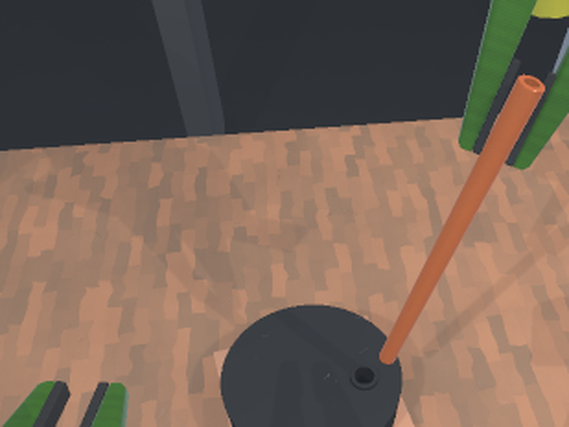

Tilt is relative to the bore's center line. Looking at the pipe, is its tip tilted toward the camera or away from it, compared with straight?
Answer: toward
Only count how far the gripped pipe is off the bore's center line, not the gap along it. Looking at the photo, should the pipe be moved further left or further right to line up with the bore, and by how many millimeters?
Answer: Further left, 8.9 mm
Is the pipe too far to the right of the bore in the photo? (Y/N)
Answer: Y
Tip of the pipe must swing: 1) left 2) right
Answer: 2
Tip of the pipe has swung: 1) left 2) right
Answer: 1
